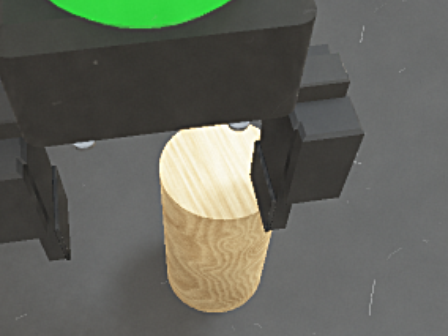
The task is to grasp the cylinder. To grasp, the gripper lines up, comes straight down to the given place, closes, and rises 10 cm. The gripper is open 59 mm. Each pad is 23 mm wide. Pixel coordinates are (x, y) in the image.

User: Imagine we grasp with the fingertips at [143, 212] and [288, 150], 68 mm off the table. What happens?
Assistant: It's held firmly, and lifts cleanly.
